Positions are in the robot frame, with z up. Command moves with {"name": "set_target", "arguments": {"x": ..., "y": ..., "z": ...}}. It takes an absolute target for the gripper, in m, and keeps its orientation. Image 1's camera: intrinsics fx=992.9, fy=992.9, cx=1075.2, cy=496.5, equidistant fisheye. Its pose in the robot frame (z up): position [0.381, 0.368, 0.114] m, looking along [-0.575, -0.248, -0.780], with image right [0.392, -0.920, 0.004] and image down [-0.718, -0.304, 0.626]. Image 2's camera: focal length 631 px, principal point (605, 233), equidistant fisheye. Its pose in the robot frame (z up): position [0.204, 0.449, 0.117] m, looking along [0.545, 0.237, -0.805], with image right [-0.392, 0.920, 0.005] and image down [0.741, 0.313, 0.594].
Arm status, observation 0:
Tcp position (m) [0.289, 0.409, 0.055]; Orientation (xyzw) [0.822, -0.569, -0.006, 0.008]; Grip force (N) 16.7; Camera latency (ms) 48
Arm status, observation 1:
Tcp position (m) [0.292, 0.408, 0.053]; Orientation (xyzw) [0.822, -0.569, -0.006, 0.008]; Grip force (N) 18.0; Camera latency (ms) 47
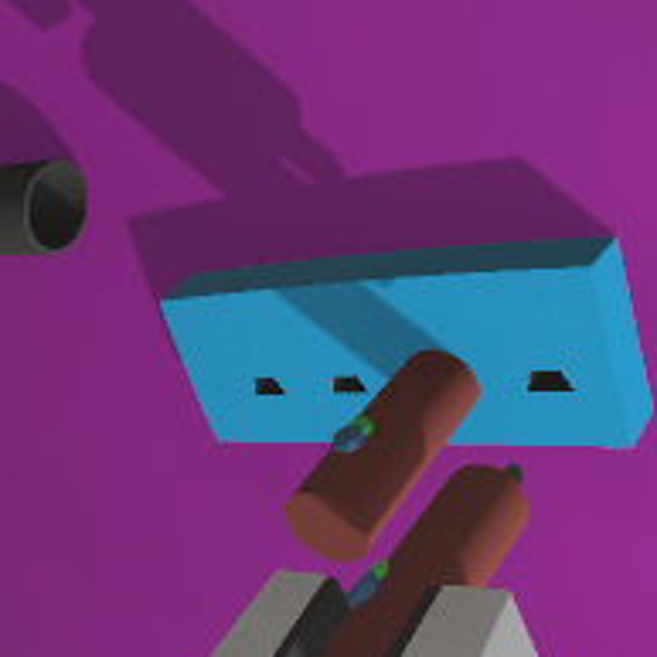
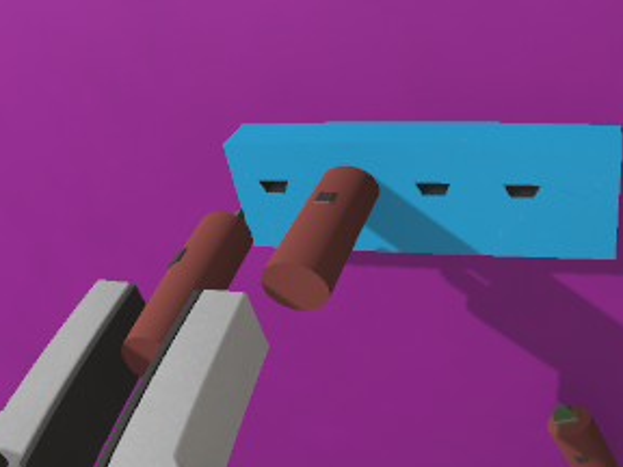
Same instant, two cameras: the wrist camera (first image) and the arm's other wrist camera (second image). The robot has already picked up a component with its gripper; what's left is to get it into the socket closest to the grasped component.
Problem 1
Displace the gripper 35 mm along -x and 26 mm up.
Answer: {"name": "set_target", "arguments": {"x": 0.257, "y": 0.408, "z": 0.079}}
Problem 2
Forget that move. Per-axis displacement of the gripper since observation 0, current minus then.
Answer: [0.003, -0.001, -0.002]
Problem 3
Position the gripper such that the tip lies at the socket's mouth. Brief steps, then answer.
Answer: Now at [0.292, 0.408, 0.053]
Move by [0.003, 0.002, -0.016]
x: 0.292 + 0.003 = 0.295
y: 0.408 + 0.002 = 0.410
z: 0.053 - 0.016 = 0.037
Answer: {"name": "set_target", "arguments": {"x": 0.295, "y": 0.410, "z": 0.037}}
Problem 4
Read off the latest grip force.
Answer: 18.0 N
